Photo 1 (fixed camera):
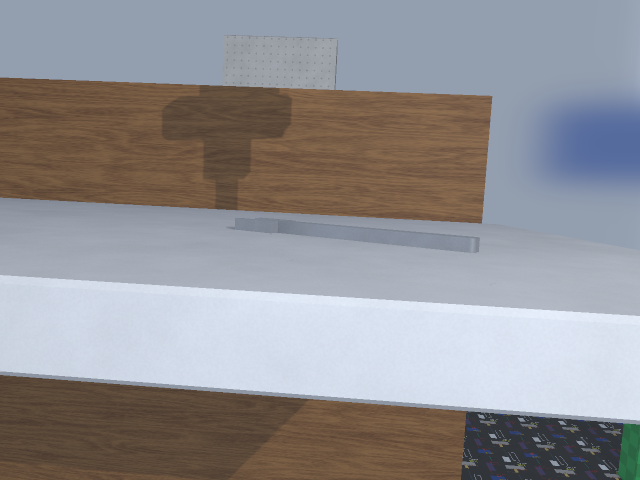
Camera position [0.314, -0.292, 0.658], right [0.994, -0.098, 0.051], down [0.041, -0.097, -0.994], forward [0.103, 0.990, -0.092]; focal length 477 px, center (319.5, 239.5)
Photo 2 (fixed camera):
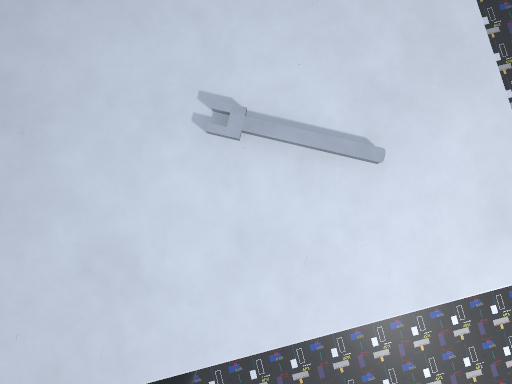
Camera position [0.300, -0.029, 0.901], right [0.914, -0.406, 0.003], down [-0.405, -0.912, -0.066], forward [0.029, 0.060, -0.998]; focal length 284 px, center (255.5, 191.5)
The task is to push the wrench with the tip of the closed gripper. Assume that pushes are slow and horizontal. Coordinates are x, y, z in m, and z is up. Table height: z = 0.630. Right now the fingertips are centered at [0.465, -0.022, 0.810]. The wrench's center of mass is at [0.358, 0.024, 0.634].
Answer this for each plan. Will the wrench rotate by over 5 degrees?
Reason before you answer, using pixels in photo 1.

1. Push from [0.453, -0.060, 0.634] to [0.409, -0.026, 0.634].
Center of mass: [337, 231]
Path: [541, 252] to [436, 242]
Looking along the push, its line passes 0.009 m left of the center of mass.
The fingertip meets that side 45° from head-on, so it slides along it, and the force ends up near the center of mass.
Answer: No
